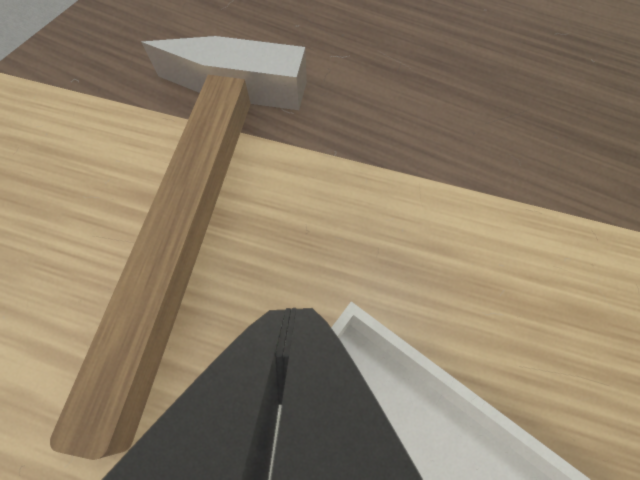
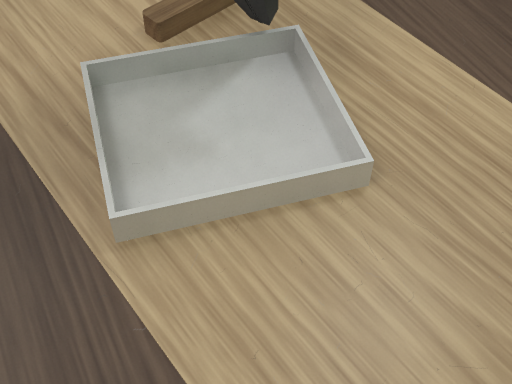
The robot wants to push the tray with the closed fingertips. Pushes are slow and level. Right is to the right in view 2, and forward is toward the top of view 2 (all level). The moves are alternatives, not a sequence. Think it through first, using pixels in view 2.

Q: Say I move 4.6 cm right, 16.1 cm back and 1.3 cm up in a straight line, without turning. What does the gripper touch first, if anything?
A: Path of the gripper's tip: (265, 14) to (344, 155)
Height above the table: 2.9 cm to 4.3 cm
Nothing is in the way.
Answer: Nothing

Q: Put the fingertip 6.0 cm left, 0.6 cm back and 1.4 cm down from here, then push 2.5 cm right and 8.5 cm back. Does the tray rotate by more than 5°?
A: Center of mass: (218, 127)
Path: (188, 34) to (216, 108)
Looking along the push, its line passes 0.1 cm left of the center of mass.
That leaves almost no lever to turn it.
Answer: No

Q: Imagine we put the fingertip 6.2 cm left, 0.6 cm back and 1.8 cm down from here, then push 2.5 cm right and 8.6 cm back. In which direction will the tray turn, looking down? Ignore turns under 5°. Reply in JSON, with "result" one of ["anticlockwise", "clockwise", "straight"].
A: Center of mass: (218, 127)
Path: (187, 37) to (214, 112)
The line of the push goes through the center of mass.
That leaves almost no lever to turn it.
Answer: {"result": "straight"}

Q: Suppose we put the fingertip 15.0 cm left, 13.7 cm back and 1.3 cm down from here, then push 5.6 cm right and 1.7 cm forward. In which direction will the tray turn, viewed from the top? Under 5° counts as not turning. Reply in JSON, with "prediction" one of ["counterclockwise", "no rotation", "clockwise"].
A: Center of mass: (218, 127)
Path: (38, 153) to (127, 136)
Looking along the push, its line passes 0.1 cm right of the center of mass.
That leaves almost no lever to turn it.
Answer: {"prediction": "no rotation"}

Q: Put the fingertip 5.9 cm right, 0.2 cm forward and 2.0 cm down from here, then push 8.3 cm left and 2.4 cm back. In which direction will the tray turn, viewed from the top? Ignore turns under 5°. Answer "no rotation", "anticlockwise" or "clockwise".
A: Center of mass: (218, 127)
Path: (337, 35) to (234, 54)
Looking along the push, its line passes 7.2 cm right of the center of mass.
Pushing on the right turns it counterclockwise.
Answer: anticlockwise
